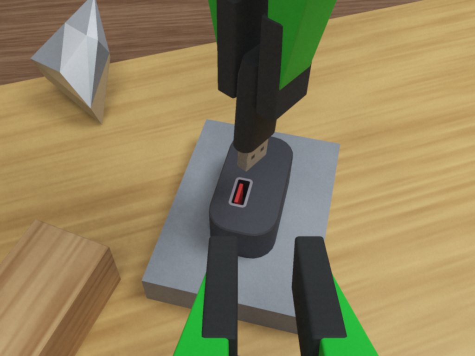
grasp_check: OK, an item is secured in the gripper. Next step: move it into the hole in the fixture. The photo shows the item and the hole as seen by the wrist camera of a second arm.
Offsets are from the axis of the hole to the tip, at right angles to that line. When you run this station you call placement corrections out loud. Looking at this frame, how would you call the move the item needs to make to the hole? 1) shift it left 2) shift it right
1
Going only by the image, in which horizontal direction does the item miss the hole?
Rightward
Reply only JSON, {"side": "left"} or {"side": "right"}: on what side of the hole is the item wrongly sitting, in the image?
{"side": "right"}
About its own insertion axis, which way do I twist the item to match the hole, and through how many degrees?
Counterclockwise, through 26.9 degrees.
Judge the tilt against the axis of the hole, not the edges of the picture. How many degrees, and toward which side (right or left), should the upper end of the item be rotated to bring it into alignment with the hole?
2.4° to the left
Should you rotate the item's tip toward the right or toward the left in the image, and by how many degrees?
Toward the right, 2.4°
